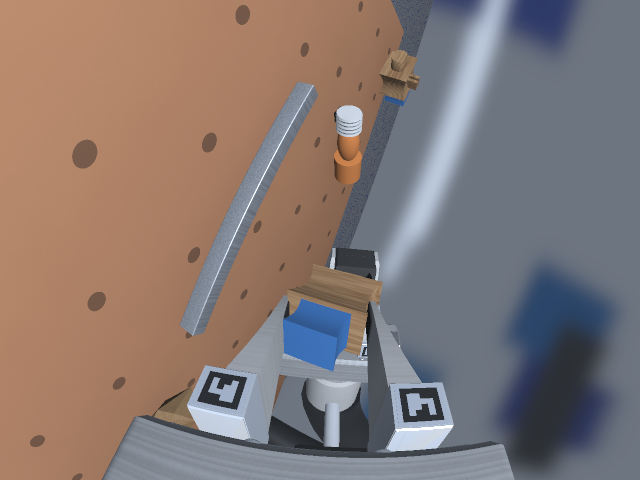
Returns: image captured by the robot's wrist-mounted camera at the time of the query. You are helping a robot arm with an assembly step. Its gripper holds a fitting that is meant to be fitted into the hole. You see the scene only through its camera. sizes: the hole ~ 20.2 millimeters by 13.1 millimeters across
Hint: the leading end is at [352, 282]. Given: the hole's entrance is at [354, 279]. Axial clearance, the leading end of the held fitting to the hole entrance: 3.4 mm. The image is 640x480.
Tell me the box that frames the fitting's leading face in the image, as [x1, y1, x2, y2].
[337, 271, 367, 292]

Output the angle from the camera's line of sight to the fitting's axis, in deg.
35.7°

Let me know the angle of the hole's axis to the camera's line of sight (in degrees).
32.7°

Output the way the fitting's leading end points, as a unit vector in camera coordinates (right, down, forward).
[0.41, -0.36, 0.84]

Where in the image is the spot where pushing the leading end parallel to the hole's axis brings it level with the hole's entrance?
[351, 279]

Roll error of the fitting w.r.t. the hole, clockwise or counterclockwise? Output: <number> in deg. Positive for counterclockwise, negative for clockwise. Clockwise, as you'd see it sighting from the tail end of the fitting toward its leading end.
+1.2

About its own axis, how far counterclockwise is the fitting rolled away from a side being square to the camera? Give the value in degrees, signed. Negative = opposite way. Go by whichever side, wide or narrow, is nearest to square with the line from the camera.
+21.7

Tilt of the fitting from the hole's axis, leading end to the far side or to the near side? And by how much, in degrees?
far side, 3.1°

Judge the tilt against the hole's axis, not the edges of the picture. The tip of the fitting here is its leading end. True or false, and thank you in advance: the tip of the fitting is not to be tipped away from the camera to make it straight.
True

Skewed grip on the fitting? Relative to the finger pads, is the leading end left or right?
right

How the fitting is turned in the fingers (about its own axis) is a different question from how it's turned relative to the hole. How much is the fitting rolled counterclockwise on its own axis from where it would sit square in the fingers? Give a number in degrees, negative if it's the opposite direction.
-0.6

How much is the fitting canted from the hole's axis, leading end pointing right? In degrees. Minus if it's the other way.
+20.0

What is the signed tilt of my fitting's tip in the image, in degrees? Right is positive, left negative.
20.0°
